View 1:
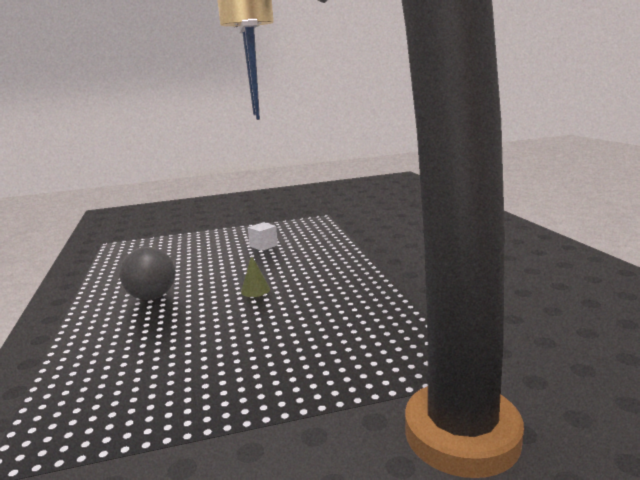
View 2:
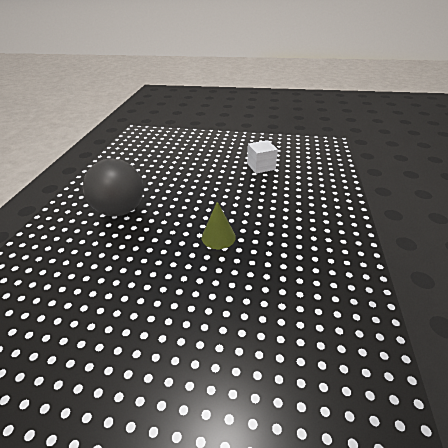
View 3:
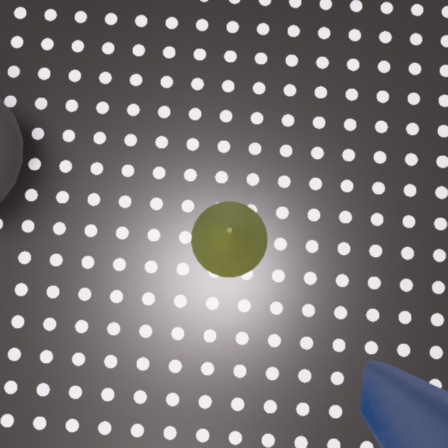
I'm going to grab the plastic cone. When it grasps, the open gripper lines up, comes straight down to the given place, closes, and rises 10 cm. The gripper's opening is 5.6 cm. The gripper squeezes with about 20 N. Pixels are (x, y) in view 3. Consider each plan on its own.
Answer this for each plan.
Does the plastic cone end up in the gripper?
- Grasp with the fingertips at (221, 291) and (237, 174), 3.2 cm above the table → Yes
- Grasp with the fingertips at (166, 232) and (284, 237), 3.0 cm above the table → Yes
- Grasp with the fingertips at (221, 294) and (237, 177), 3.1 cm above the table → Yes
